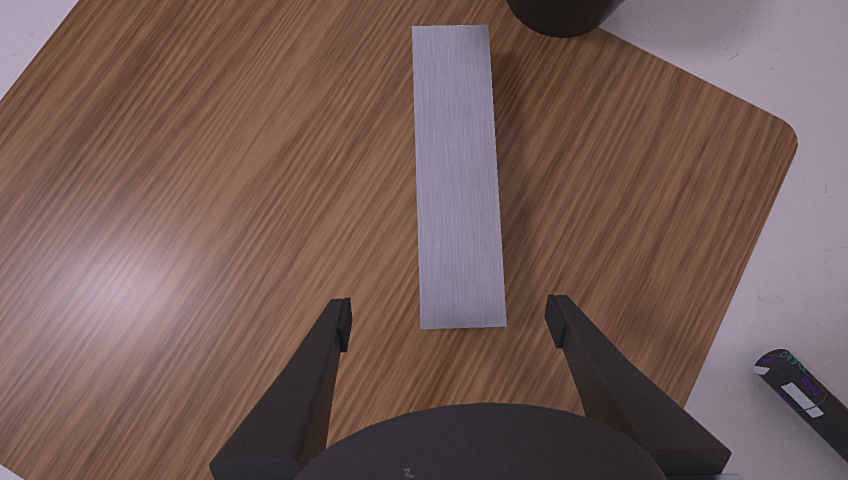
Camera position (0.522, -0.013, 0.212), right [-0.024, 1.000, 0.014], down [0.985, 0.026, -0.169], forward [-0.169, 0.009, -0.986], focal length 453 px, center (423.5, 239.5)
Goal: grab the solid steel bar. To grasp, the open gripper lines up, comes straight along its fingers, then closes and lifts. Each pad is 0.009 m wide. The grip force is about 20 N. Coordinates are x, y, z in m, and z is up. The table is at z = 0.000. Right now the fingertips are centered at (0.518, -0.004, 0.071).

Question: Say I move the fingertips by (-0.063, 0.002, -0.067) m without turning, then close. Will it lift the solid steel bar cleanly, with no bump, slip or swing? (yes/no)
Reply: yes
